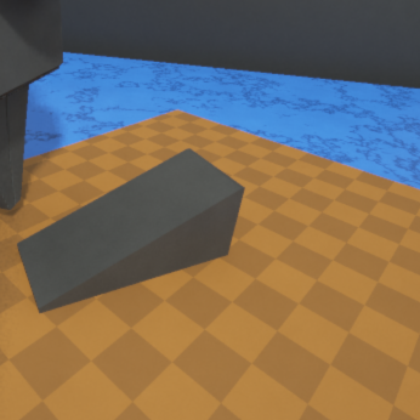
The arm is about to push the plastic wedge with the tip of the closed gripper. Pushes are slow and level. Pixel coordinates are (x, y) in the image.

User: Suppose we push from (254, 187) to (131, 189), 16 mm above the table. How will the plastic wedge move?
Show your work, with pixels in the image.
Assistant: In the image, it goes mostly left.
The center of mass is at (149, 223).
The push's line passes above the center of mass.
Pushing left, above the center of mass, turns it counterclockwise.
Answer: It slides, and turns counterclockwise by about 35° (seen from above).
